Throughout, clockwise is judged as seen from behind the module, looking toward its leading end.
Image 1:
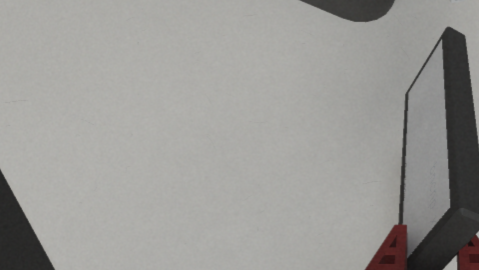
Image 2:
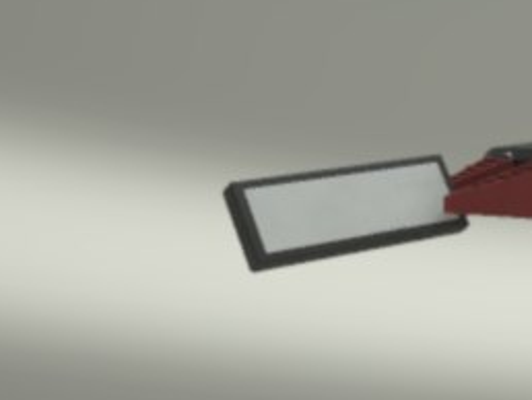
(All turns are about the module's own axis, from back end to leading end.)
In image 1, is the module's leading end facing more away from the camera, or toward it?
Away
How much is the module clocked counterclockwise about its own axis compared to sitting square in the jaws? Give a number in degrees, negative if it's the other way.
-30.3
